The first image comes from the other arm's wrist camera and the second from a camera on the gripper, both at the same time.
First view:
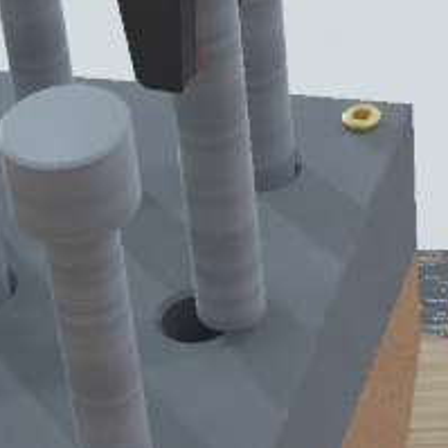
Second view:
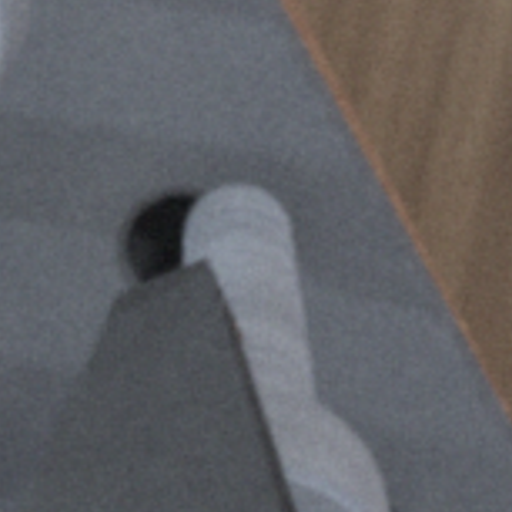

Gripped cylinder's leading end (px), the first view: (231, 313)
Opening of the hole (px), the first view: (195, 315)
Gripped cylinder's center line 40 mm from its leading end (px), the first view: (204, 60)
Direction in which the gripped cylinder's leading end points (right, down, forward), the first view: [0.24, 0.68, 0.69]
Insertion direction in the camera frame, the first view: [0.24, 0.68, 0.69]
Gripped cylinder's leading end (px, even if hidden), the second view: (237, 232)
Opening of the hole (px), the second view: (180, 250)
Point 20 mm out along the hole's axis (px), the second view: (174, 322)
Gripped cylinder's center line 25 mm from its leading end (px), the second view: (241, 324)
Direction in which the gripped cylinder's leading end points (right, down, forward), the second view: [0.00, -0.20, 0.98]
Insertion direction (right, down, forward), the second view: [0.00, -0.20, 0.98]
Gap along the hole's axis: 1.8 mm
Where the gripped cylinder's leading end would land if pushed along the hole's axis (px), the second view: (237, 227)
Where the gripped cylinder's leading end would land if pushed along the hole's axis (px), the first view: (232, 323)
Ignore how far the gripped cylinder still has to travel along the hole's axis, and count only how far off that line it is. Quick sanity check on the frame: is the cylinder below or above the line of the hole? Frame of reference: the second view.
Above
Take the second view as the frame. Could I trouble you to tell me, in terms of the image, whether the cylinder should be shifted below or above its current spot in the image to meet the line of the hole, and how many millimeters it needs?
Below, 1.9 mm
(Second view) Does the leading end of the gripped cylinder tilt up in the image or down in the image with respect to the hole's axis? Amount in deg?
0°
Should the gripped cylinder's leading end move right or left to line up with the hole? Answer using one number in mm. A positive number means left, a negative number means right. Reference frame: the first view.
+4.5
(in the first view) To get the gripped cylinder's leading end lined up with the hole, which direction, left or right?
Left
